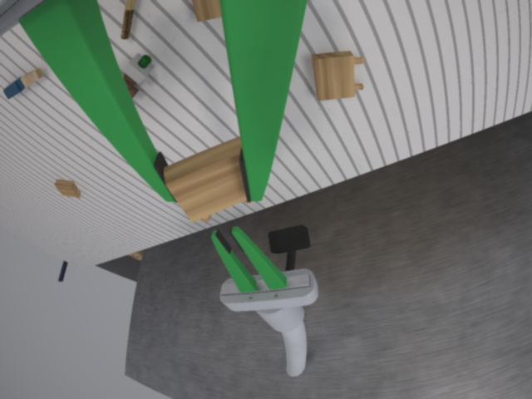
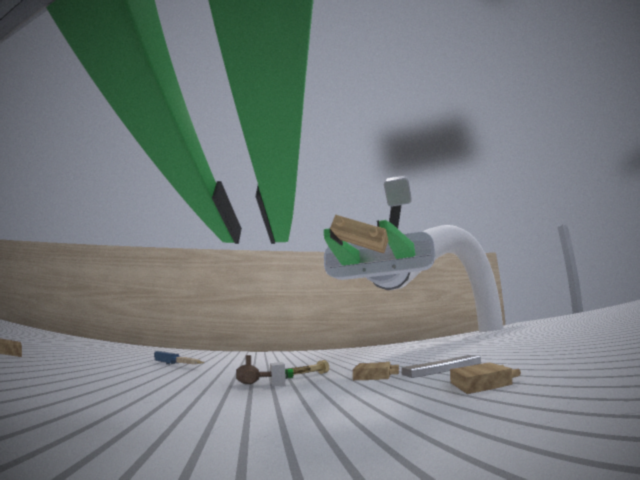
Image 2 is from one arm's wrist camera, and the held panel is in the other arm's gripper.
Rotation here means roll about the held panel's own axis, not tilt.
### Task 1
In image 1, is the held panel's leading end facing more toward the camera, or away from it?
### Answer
Away
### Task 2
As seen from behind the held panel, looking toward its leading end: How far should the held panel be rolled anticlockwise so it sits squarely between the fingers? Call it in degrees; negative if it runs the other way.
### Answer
-24
